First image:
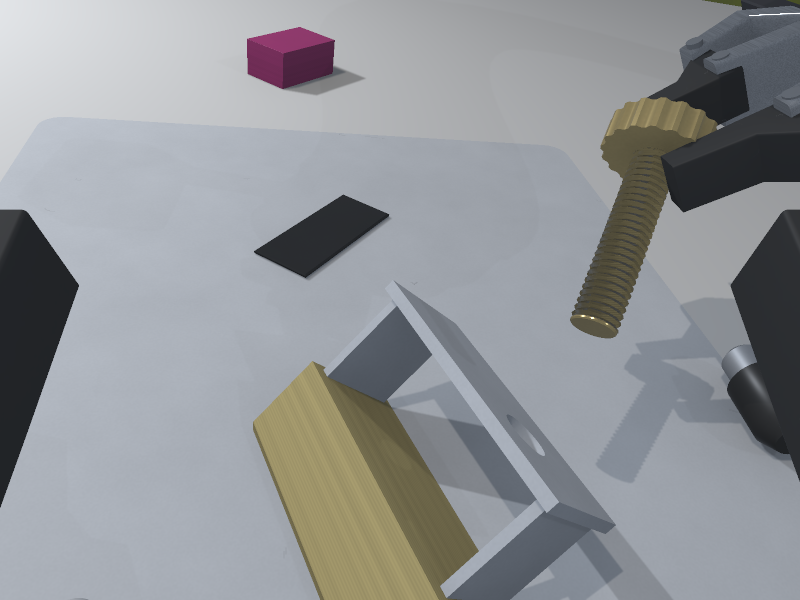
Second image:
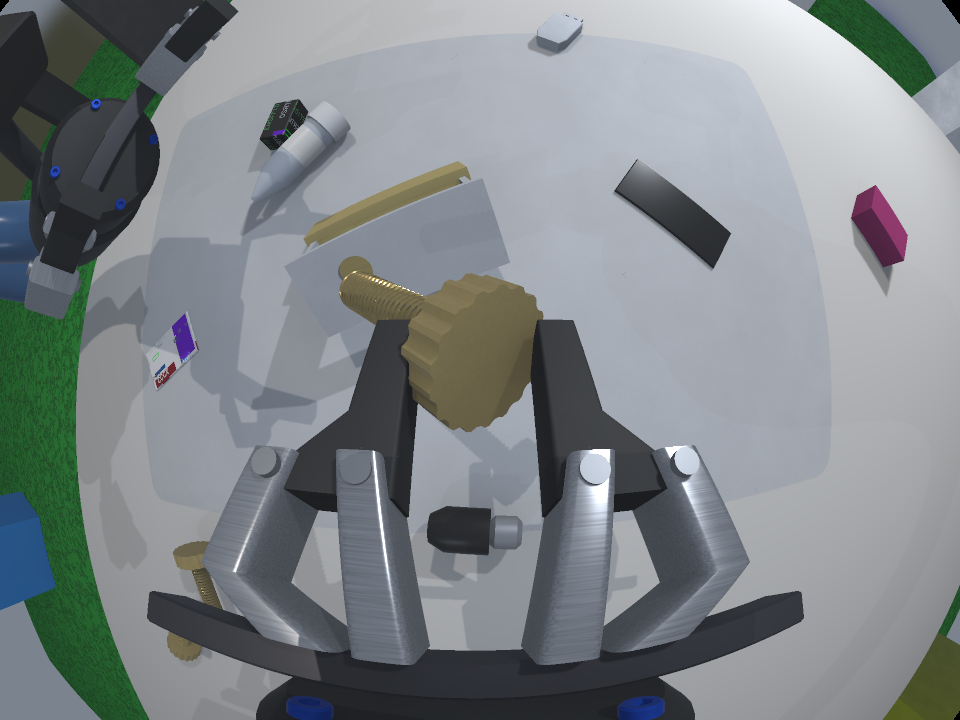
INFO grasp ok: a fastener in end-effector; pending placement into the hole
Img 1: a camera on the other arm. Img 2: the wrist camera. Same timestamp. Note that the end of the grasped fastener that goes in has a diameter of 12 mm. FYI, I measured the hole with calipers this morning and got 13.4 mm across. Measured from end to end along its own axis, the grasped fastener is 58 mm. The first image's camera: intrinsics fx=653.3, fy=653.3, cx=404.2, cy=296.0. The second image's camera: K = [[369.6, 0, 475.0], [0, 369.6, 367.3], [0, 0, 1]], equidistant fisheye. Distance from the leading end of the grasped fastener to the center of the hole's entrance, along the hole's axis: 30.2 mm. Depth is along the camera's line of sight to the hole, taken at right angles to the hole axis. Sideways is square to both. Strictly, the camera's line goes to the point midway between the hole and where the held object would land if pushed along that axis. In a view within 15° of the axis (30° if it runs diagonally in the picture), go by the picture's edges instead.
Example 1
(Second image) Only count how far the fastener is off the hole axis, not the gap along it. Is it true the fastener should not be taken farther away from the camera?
No
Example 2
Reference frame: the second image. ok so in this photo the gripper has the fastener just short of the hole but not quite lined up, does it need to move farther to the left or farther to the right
farther to the left
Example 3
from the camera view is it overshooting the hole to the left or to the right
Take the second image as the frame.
to the right
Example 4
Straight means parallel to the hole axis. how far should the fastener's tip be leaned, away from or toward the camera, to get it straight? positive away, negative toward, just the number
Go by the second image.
-18°
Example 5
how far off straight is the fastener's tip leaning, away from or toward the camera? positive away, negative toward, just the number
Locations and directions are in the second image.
+18°
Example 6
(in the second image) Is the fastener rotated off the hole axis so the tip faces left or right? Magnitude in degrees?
left, 27°
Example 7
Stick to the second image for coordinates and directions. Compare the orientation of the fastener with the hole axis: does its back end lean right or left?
right
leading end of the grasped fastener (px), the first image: x=592, y=328
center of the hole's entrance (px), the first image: x=525, y=434
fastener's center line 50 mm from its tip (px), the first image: x=655, y=158
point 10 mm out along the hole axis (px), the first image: x=555, y=407
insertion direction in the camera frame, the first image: [-0.69, 0.70, 0.17]
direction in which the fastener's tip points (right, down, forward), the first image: [-0.40, 0.88, -0.26]
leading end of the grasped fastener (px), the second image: x=356, y=289
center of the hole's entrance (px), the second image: x=355, y=272
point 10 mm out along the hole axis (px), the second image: x=352, y=283
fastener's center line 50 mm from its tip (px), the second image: x=465, y=346
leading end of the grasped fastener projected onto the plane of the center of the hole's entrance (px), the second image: x=364, y=255
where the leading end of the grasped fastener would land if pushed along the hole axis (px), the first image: x=503, y=412
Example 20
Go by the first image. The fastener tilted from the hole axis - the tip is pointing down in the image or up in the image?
down
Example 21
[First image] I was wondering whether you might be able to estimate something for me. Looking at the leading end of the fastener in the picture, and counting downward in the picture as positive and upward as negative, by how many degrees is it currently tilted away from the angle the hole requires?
+25°
